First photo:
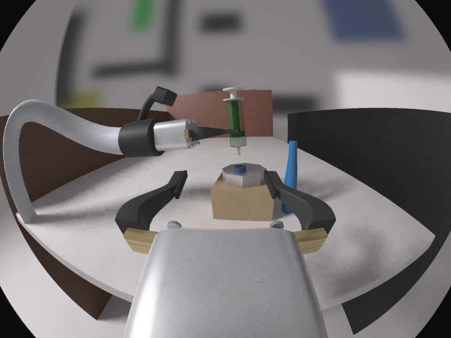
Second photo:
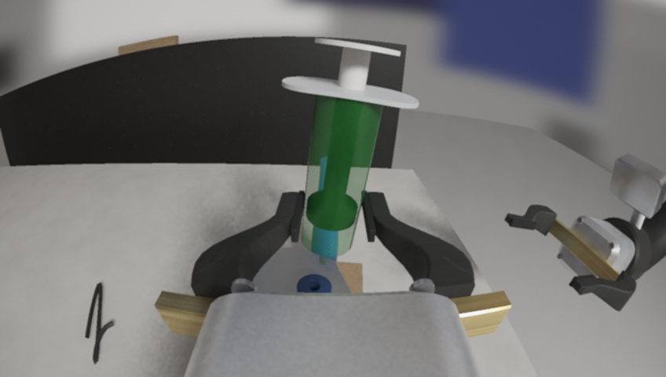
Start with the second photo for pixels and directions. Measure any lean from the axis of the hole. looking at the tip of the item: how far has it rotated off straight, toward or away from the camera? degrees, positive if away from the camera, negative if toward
+3°
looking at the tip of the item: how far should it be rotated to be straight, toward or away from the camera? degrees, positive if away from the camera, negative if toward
-3°
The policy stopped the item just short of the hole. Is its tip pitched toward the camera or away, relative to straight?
Its tip is pitched away from the camera.
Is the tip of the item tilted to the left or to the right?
The tip is tilted to the left.
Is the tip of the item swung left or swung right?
It's swung left.
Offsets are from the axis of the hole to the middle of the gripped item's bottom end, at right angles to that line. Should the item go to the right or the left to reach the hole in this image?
The left
